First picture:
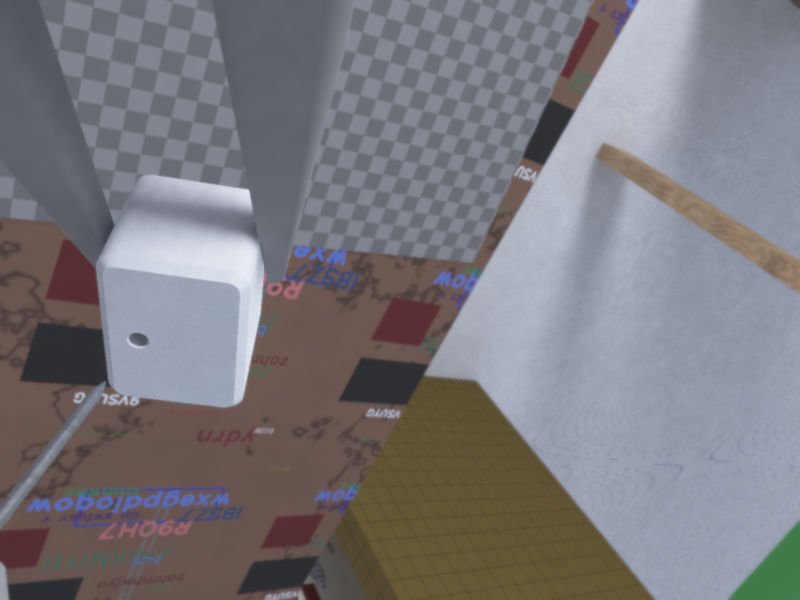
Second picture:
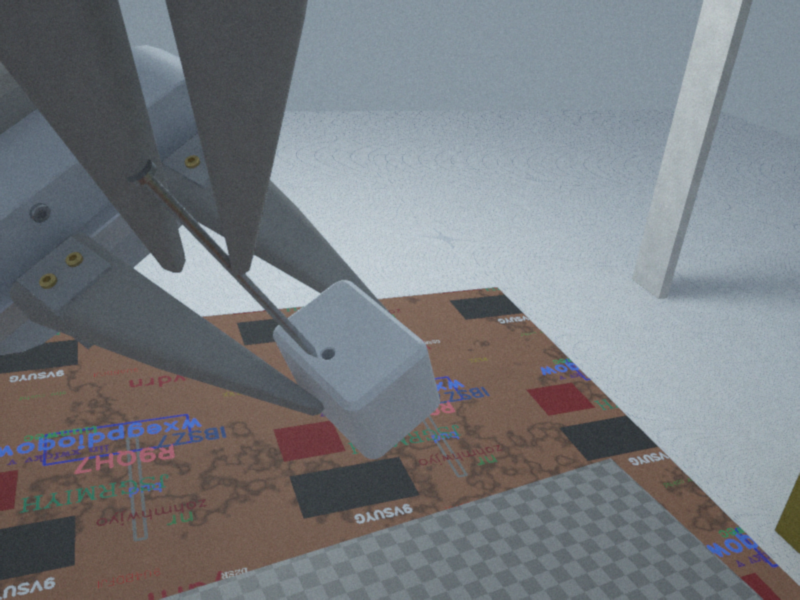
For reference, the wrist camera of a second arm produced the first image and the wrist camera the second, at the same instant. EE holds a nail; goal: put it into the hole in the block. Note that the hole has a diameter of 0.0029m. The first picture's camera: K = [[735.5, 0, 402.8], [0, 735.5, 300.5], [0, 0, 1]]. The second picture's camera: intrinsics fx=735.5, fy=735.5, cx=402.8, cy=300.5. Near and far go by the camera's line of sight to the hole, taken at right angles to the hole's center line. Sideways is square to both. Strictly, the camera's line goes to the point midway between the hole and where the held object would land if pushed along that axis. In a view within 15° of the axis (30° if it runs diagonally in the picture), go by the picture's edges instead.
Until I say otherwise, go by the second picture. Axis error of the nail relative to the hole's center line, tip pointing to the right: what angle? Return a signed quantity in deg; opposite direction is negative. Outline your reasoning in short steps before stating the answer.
Tip at [317, 357]
50 mm back along its center line: [159, 192]
If it were straight, that would be at [227, 161]
The difference has a component of 75.4 px to the left
At about 7.01 px/mm, that's 75.4 / 7.01 = 10.8 mm
Its tail end leans asin(10.8 / 50) = 12° that way, so its tip points to the right
=> +12
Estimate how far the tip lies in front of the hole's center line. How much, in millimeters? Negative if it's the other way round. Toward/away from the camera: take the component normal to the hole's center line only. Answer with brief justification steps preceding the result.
The second picture: tip at [317, 357], hole at [327, 353]
The first picture: tip at [105, 382], hole at [138, 340]
Let g be the gap along the axis, d the offset away from the second picture's camera, and s the offset to the right in the second picture
s ≈ -2.2 mm
In the second picture it looks 0.2 mm out along the axis: 0.62 g + 0.78 d + 0.01 s = 0.2
In the first picture it looks 7.2 mm out along the axis: 0.75 g - 0.67 d + 0.02 s = 7.2
Solving: g = 5.8 mm, d = -4.3 mm
=> +4.3
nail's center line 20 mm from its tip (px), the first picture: [25, 485]
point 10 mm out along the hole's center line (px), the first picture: [119, 390]
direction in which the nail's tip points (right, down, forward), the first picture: [0.18, -0.56, 0.81]
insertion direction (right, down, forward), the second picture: [0.17, 0.63, 0.76]
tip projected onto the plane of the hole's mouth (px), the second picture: [324, 373]
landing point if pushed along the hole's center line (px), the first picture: [116, 353]
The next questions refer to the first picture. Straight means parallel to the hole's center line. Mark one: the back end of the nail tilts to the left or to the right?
left
